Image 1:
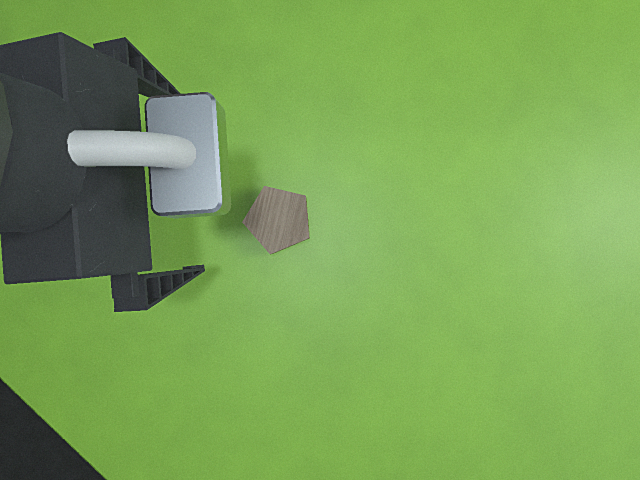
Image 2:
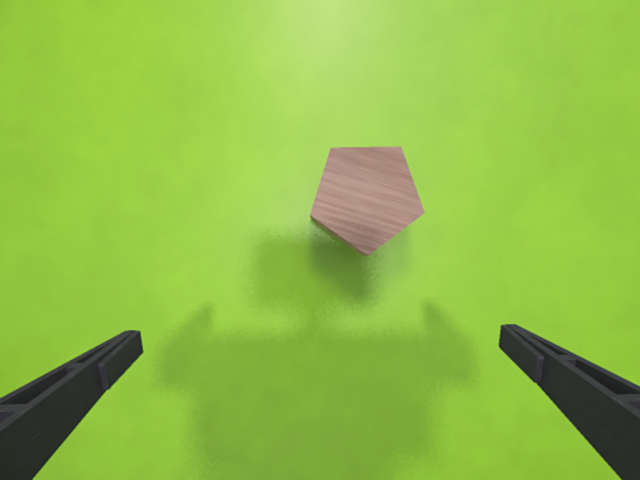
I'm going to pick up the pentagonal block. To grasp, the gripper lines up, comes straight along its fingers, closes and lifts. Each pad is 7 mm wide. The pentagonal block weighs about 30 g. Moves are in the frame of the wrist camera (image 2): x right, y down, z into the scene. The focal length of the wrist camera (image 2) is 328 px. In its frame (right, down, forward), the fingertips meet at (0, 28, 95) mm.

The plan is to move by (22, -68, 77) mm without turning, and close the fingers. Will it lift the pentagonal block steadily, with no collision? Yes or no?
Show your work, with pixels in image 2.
Open fingertips: (263, 165) and (460, 162)
Their height above the table: 7 mm
Way in: clear.
The fingers overlap it by 21 mm from their tips.
Width at the pads: 38 mm
Once gripped, the pads press on it about 20° from head-on.
Weight: about 30 g
Center of mass: (363, 199)
The pads can hold that.
Answer: Yes

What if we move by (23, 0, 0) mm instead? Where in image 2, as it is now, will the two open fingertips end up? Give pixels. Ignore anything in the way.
(221, 341) and (577, 335)

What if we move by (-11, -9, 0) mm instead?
(105, 309) and (461, 304)
